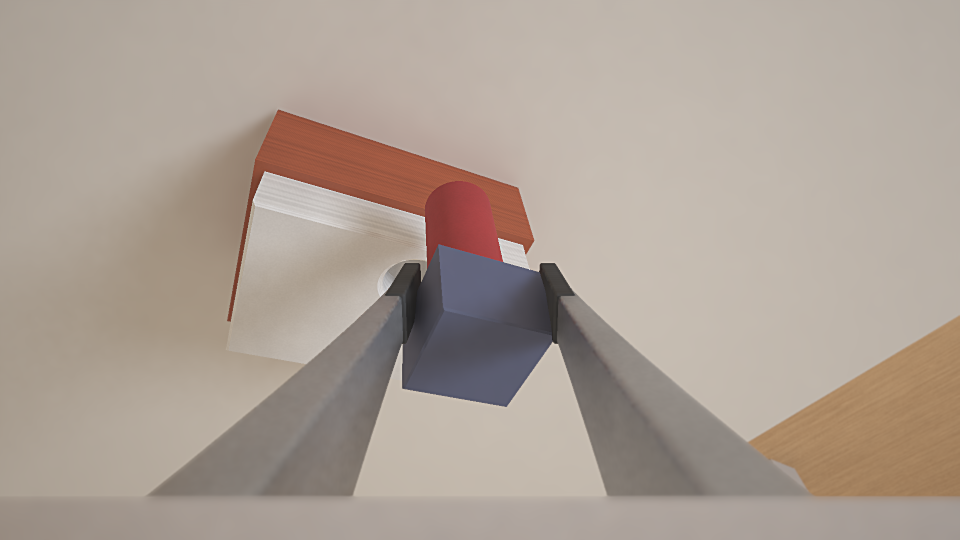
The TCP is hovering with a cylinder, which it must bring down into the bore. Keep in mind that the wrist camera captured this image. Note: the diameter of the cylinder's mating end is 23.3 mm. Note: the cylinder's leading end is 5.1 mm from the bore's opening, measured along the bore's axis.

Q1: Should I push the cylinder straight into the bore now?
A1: No. Move the cylinder 18 mm left and 40 mm farther from the camera. Then guide it straight in.
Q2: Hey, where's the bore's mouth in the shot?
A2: (414, 287)
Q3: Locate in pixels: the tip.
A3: (457, 210)
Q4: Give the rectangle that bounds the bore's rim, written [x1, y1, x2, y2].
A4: [382, 263, 445, 309]
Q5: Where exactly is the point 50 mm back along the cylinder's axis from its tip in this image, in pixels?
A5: (470, 306)
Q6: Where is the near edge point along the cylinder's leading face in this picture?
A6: (457, 181)
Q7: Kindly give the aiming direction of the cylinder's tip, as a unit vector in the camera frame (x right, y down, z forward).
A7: [-0.11, -0.63, 0.77]
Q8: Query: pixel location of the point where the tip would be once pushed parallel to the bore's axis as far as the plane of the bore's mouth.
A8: (456, 202)
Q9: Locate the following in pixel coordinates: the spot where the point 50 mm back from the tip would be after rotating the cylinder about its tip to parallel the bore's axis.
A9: (470, 309)
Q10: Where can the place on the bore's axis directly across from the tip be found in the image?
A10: (414, 295)
